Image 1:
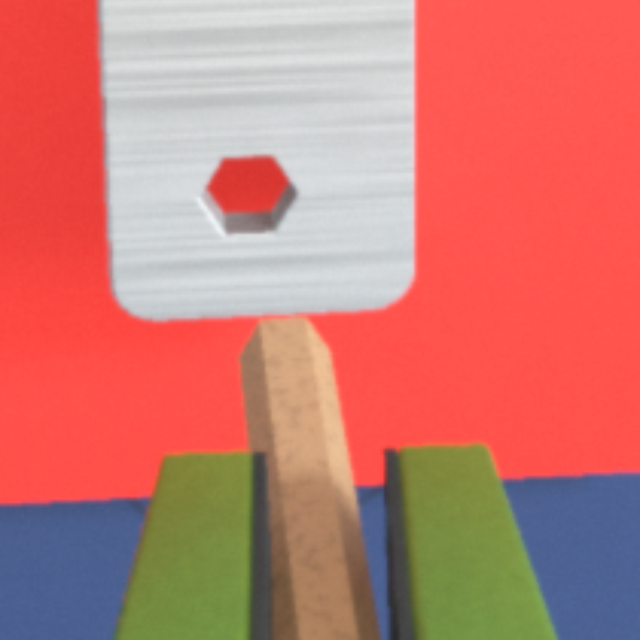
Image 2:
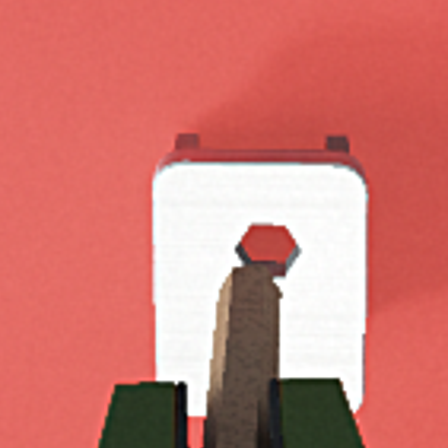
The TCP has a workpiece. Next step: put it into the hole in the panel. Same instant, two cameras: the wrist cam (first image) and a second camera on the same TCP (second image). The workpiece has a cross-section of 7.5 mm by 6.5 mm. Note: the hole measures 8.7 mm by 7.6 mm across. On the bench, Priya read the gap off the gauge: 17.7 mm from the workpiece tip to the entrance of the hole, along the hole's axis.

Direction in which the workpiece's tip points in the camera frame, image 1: [-0.06, -0.28, 0.96]
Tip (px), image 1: (283, 351)
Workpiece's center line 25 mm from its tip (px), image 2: (241, 417)
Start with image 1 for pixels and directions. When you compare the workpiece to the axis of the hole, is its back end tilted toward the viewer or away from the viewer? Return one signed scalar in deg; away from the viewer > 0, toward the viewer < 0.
0
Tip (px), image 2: (250, 289)
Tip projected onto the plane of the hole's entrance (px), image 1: (269, 244)
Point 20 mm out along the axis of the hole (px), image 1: (262, 314)
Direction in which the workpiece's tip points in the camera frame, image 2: [0.08, -0.27, 0.96]
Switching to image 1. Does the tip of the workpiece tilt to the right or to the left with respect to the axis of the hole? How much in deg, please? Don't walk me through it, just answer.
0°
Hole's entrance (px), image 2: (268, 251)
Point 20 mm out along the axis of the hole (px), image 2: (265, 337)
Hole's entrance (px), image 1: (248, 196)
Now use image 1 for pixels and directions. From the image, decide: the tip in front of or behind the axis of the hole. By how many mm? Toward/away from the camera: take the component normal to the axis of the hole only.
Behind, 5.0 mm
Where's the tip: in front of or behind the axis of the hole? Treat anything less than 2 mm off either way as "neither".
Behind
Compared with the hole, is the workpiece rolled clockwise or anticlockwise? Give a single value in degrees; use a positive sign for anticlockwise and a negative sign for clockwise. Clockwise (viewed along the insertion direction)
1
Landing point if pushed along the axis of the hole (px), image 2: (254, 216)
